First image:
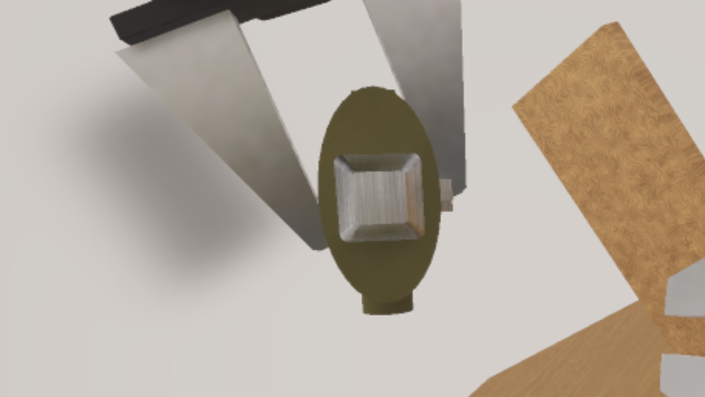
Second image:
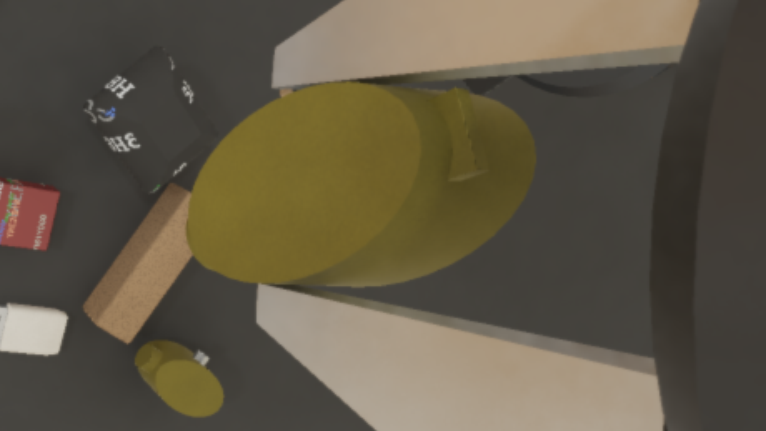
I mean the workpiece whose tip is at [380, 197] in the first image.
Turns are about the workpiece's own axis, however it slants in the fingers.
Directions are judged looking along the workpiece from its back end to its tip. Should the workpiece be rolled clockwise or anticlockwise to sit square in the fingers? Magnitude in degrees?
20° clockwise
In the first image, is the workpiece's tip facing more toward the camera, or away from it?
Toward
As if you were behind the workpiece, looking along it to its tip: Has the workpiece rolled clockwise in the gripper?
No
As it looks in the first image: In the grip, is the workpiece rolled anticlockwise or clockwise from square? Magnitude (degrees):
20° clockwise
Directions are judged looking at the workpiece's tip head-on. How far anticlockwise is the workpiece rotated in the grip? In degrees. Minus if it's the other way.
-20
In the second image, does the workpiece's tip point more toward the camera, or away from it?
Away
